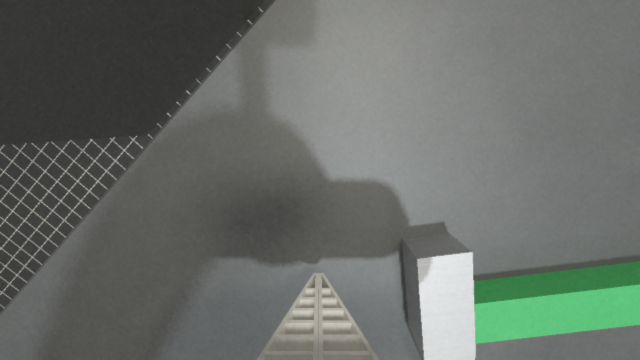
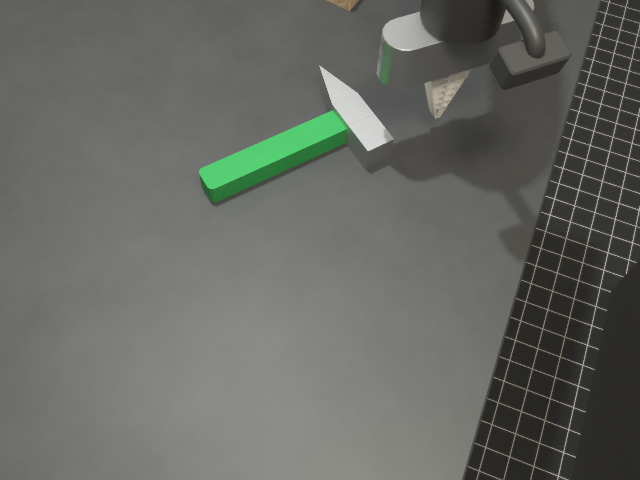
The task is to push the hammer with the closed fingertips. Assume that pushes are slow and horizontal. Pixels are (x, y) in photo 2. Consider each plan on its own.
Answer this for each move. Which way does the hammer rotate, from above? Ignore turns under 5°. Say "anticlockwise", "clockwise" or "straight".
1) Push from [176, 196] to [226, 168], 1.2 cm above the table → straight
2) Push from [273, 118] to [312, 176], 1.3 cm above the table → anticlockwise
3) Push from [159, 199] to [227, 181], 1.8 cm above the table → straight
